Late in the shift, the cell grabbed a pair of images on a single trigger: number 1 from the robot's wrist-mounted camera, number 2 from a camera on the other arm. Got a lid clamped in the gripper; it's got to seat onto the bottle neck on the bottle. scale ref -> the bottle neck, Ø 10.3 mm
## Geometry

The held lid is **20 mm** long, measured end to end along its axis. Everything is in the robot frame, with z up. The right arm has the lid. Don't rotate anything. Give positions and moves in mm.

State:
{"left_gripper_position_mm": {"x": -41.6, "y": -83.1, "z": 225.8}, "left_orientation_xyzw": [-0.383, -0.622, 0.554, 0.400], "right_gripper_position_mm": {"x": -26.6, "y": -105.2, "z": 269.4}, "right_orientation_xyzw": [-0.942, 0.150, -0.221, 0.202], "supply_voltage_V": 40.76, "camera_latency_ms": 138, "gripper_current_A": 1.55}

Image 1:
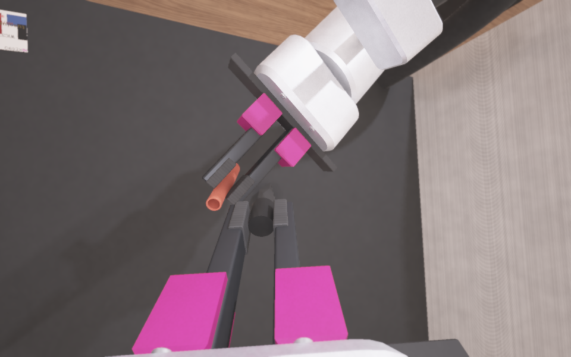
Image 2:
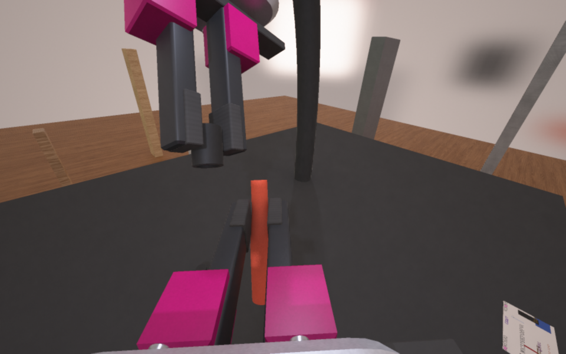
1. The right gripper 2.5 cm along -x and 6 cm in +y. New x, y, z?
{"x": -51.6, "y": -45.2, "z": 269.4}

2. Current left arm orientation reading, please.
[-0.383, -0.622, 0.554, 0.400]
